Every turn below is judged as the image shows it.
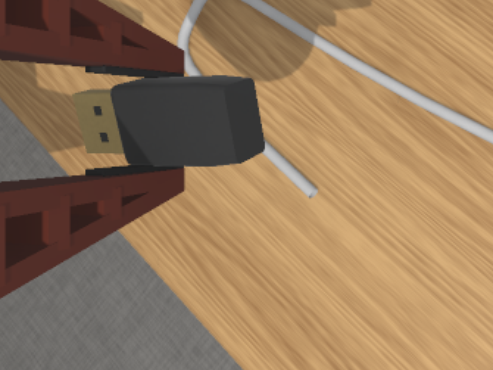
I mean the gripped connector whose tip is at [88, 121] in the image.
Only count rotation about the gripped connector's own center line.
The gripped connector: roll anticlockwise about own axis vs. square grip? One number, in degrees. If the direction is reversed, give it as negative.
15
